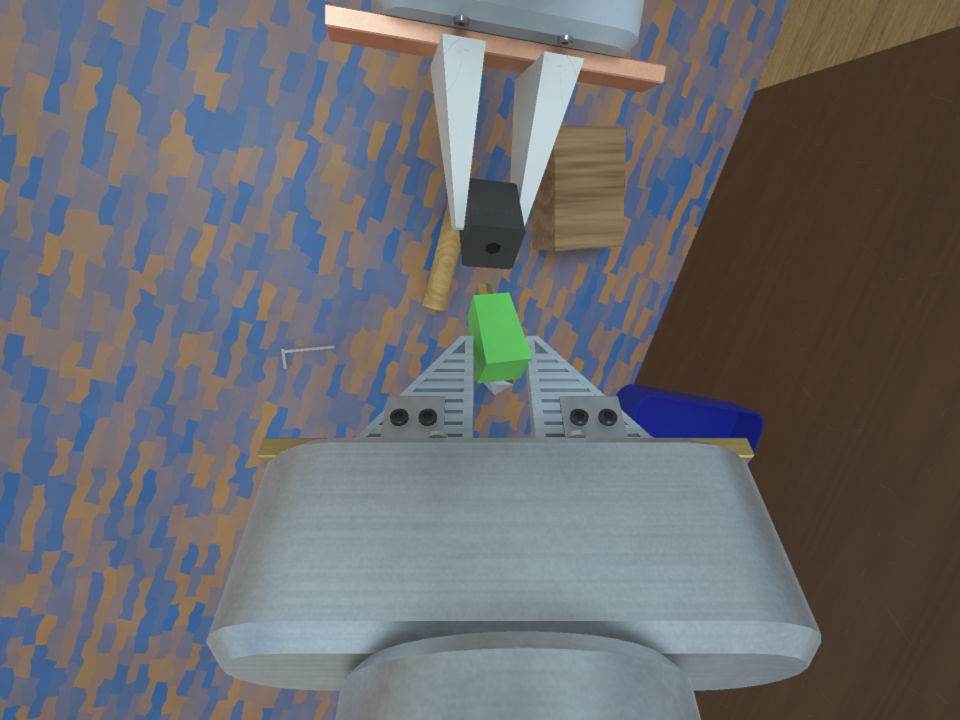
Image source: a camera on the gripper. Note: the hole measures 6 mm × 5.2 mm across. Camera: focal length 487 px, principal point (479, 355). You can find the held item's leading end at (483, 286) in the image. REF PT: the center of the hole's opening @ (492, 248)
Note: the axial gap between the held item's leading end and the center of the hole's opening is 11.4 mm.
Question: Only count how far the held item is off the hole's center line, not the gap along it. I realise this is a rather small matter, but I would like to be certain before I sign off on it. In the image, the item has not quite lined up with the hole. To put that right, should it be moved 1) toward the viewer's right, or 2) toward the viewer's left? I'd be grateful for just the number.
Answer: 1
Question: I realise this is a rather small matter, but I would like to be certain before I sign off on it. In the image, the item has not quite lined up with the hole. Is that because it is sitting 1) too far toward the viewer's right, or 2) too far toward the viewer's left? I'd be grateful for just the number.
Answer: 2
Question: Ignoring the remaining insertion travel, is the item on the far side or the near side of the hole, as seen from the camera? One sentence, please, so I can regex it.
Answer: It is on the far side.
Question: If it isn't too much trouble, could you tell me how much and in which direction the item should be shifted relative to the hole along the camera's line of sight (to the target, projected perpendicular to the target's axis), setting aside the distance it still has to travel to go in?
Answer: 6.2 mm toward the camera
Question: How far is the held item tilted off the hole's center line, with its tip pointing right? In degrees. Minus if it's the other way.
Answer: -6
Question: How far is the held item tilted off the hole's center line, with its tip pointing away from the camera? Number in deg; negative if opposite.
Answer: -8
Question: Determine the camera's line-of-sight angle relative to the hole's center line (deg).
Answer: 46
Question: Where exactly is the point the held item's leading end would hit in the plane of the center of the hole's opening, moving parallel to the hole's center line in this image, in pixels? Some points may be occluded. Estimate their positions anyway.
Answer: (480, 262)
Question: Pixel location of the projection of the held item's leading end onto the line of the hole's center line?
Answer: (496, 272)
